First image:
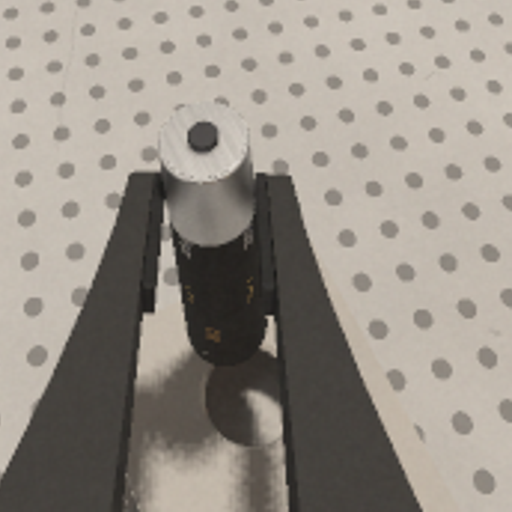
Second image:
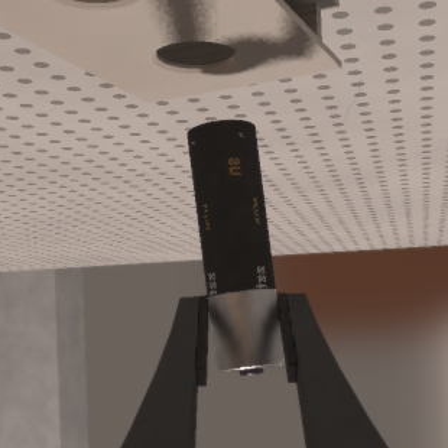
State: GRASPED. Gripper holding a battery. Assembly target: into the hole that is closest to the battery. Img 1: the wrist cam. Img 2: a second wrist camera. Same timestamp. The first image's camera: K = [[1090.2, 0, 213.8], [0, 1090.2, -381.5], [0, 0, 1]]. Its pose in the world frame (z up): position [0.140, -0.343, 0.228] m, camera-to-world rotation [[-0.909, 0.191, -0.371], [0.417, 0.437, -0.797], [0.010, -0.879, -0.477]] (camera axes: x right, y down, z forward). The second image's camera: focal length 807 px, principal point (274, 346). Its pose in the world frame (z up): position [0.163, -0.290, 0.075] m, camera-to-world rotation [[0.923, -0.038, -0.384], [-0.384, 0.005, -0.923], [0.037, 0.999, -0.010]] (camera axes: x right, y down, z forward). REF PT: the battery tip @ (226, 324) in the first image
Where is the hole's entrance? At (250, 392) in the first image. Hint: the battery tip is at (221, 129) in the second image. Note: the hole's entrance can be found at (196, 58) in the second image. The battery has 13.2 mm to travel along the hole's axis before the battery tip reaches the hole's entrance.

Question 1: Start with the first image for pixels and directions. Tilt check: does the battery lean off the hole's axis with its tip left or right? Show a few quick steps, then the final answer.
Tip at (226, 324)
50 mm back along its center line: (203, 139)
If it were straight, that would be at (232, 138)
The difference has a component of 28.6 px left
At about 6.49 px/mm, that's 28.6 / 6.49 = 4.4 mm
Its back end leans asin(4.4 / 50) = 5° that way, so its tip points right
Answer: Right
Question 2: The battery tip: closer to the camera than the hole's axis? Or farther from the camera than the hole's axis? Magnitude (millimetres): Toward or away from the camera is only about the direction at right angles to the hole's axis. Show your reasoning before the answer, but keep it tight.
The first image: tip at (226, 324), hole at (250, 392)
The second image: tip at (221, 129), hole at (196, 58)
Let g be the gap along the axis, d the offset away from the first image's camera, and s the offset to the right in the first image
s ≈ -4.6 mm
In the first image it looks 9.5 mm out along the axis: 0.44 g + 0.9 d + 0.02 s = 9.5
In the second image it looks 13.9 mm out along the axis: 0.94 g + 0.35 d = 13.9
Solving: g = 13.2 mm, d = 4.2 mm
Answer: Farther, 4.2 mm
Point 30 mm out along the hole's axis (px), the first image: (255, 294)
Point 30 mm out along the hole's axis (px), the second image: (201, 206)
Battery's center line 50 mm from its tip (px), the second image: (251, 368)
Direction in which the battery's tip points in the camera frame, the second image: [-0.12, -0.99, 0.01]
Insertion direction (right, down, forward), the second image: [-0.04, -1.00, 0.01]
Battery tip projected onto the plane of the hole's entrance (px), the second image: (218, 65)
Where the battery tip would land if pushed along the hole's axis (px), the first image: (225, 365)
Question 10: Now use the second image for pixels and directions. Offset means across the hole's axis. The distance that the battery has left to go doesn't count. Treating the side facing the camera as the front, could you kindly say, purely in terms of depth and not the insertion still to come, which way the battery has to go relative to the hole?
Toward the front
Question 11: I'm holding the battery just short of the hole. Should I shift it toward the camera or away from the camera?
I should shift it toward the camera.
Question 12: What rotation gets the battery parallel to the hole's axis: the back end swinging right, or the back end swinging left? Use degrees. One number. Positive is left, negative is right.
5
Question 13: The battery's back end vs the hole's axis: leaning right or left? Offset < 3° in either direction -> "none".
Right
